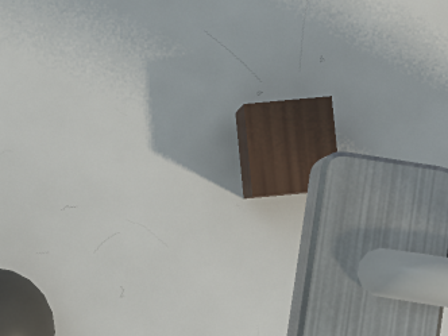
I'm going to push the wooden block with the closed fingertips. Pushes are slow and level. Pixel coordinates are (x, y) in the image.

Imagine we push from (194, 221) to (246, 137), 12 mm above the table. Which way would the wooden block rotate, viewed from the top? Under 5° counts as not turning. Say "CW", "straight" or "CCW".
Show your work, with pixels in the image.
In the image, it goes mostly up.
The center of mass is at (286, 149).
The push's line passes left of the center of mass.
Pushing up, left of the center of mass, turns it clockwise.
Answer: CW
